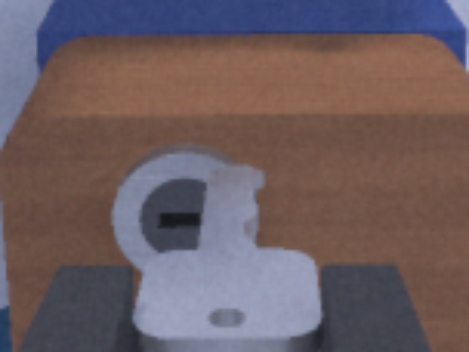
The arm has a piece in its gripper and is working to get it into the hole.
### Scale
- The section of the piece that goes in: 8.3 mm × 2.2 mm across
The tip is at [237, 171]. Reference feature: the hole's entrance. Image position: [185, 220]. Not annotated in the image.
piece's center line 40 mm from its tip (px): [228, 306]
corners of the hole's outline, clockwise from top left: [157, 212], [213, 212], [213, 227], [157, 227]
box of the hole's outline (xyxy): [157, 212, 213, 227]
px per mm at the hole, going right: 6.5
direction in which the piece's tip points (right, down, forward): [0.02, -0.22, 0.97]
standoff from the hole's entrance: 2.0 mm
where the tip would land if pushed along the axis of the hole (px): [236, 165]

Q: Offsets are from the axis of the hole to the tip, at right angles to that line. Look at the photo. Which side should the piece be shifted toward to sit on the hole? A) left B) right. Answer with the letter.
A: A

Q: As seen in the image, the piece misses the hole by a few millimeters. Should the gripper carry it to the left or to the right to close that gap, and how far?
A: To the left, 7.7 mm

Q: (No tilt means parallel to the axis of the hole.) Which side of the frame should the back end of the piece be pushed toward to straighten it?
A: Right

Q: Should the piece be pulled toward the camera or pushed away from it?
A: pushed

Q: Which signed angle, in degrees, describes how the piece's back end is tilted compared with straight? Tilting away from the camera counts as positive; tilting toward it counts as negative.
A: -3°
